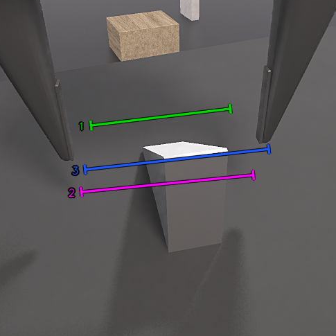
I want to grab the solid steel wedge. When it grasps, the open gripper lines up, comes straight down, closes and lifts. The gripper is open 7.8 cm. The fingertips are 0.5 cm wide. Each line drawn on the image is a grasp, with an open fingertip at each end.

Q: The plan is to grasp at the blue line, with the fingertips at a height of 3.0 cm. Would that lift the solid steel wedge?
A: Yes.
